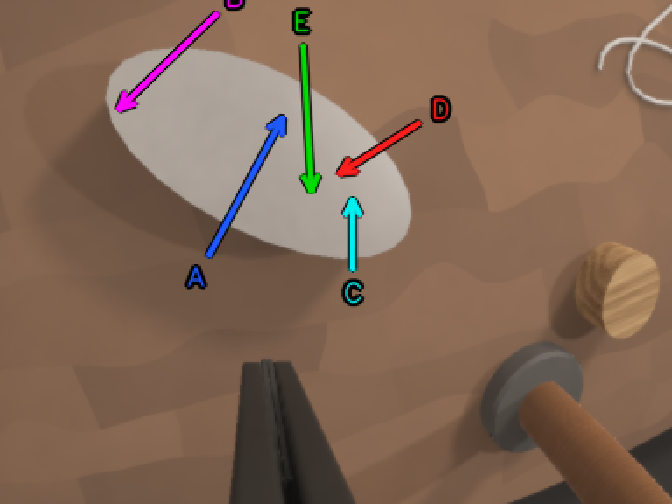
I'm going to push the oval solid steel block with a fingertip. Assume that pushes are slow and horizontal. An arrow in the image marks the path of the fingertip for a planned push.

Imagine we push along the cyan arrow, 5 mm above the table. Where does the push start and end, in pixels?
From [352, 269] to [352, 200]

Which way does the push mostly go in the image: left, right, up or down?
up

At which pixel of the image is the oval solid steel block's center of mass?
[262, 152]

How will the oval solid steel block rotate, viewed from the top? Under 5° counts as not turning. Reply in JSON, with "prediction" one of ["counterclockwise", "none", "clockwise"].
{"prediction": "counterclockwise"}
